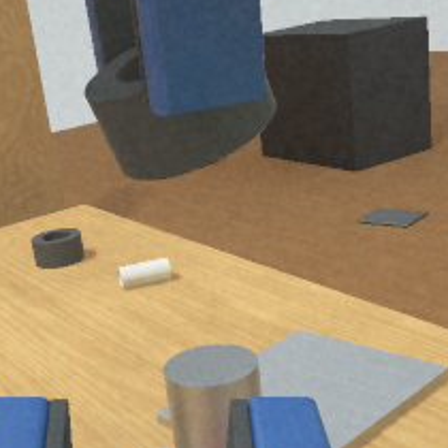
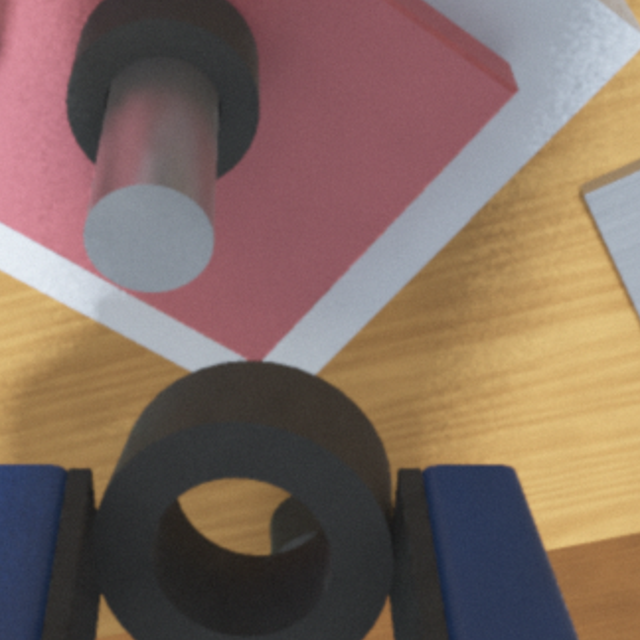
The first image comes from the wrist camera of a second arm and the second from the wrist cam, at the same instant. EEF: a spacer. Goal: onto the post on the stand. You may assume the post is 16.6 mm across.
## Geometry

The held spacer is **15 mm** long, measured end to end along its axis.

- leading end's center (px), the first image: (197, 135)
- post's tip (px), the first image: (210, 364)
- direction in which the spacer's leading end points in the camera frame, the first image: [0.40, 0.78, 0.48]
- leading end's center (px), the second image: (255, 484)
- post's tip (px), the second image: (148, 240)
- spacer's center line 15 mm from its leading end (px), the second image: (240, 558)
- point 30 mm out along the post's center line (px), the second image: (131, 397)
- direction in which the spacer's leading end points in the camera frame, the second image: [0.10, -0.36, 0.93]
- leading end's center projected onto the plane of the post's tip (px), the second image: (253, 280)
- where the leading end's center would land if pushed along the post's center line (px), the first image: (221, 329)

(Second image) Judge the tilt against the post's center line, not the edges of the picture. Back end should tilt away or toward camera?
away

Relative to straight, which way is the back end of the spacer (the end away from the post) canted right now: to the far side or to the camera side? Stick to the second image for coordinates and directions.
Camera side

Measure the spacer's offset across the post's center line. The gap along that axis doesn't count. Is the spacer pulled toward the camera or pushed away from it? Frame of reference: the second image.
pushed

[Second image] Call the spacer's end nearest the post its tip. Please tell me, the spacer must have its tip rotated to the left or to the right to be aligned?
To the left.

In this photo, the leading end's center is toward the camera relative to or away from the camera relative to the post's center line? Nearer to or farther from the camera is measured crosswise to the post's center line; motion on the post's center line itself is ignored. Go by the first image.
away
